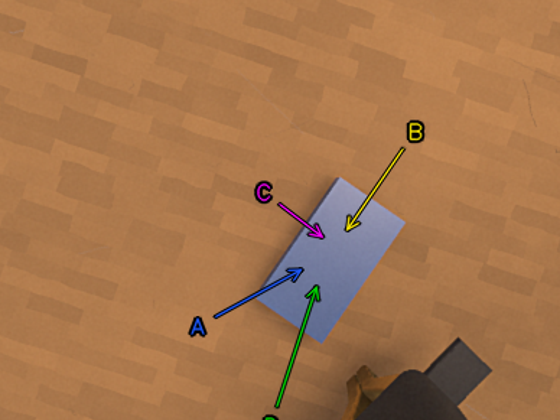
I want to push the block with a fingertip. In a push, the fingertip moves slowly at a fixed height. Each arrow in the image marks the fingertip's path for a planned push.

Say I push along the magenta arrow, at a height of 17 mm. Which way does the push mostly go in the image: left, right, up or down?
right

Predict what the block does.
It slides, and turns clockwise by about 10° (seen from above).
